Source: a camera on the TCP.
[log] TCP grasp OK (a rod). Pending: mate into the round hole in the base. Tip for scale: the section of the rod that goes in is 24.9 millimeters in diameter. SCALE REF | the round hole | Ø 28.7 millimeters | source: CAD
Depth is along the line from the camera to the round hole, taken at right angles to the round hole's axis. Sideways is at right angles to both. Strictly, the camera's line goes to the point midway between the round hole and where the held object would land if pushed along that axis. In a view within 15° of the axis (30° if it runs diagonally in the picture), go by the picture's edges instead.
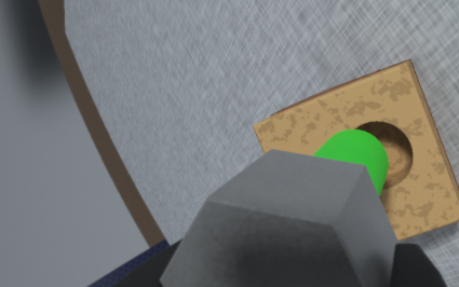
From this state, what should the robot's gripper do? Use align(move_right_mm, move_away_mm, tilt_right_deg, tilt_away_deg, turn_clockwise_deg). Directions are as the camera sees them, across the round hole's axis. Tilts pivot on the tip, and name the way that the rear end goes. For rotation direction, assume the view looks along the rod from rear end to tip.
align(6.5, 0.4, 0, 0, 0)
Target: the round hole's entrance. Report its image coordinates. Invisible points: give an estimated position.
(377, 156)
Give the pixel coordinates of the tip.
(353, 163)
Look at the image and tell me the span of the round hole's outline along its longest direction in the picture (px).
71 px
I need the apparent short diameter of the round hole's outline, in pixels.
68 px
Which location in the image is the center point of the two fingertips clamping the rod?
(295, 248)
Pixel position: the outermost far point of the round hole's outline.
(361, 185)
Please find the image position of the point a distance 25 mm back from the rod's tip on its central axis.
(339, 185)
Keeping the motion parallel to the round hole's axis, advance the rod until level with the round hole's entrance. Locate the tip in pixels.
(364, 147)
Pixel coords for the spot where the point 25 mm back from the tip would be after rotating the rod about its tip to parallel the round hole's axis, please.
(339, 185)
